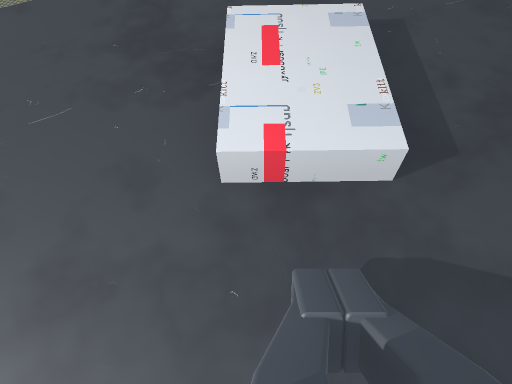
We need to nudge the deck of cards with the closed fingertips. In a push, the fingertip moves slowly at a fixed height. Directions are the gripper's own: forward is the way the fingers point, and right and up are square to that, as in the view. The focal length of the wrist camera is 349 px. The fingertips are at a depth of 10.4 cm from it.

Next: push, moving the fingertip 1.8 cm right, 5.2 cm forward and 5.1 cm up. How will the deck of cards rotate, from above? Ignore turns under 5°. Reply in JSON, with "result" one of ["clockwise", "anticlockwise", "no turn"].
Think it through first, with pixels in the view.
The push goes from (325, 293) to (350, 116).
In the view, it goes mostly up.
The center of mass is at (299, 82). Projected to the push's height, it's at (300, 75).
The push's line passes right of the center of mass.
Pushing up, right of the center of mass, turns it counterclockwise.
Answer: {"result": "anticlockwise"}
